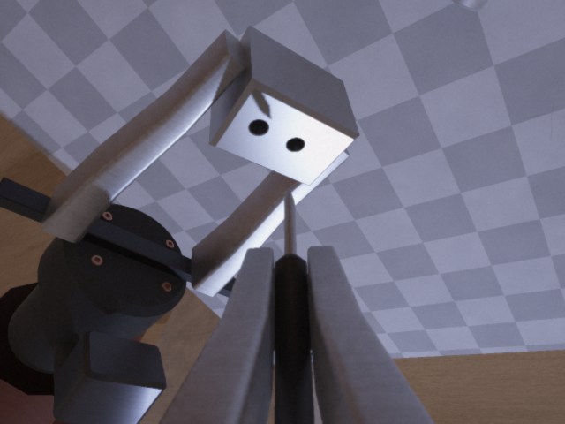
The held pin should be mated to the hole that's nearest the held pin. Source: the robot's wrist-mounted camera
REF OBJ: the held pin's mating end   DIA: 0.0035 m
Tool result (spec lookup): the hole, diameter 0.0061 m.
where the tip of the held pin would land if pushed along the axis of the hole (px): (284, 152)
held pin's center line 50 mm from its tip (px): (292, 349)
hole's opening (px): (295, 144)
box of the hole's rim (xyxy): [286, 137, 304, 151]
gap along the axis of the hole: 0.0168 m

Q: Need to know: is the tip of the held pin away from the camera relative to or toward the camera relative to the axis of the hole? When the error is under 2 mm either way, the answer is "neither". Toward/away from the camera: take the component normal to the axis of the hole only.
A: away

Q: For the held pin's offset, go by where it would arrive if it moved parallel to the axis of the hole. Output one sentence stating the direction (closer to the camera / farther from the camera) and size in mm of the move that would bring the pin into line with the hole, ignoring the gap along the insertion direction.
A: Move it 2.7 mm closer to the camera.
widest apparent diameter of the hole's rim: 18 px
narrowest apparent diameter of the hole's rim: 14 px

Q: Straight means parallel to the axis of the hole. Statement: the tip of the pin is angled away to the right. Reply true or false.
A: true

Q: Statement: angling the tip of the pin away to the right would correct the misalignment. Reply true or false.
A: false
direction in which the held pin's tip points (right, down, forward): [-0.01, -0.82, 0.57]
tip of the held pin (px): (289, 188)

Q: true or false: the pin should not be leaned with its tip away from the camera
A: false

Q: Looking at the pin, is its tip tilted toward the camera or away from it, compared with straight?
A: toward
